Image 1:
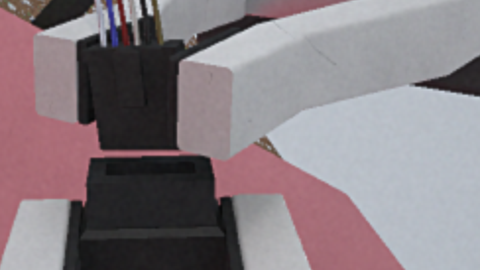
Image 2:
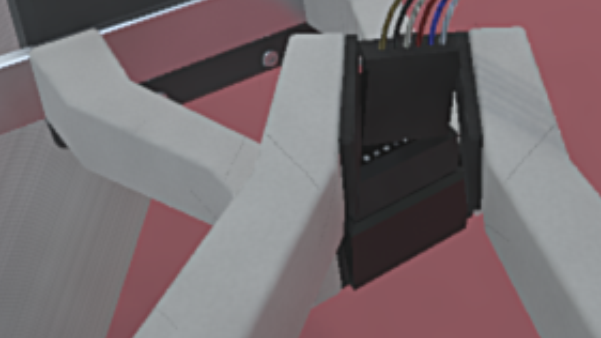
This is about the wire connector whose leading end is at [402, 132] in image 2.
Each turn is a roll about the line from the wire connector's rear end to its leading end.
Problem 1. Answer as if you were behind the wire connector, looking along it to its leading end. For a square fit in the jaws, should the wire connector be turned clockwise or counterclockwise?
clockwise
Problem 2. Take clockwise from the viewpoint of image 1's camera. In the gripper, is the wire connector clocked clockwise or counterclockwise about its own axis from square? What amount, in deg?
counterclockwise, 14°
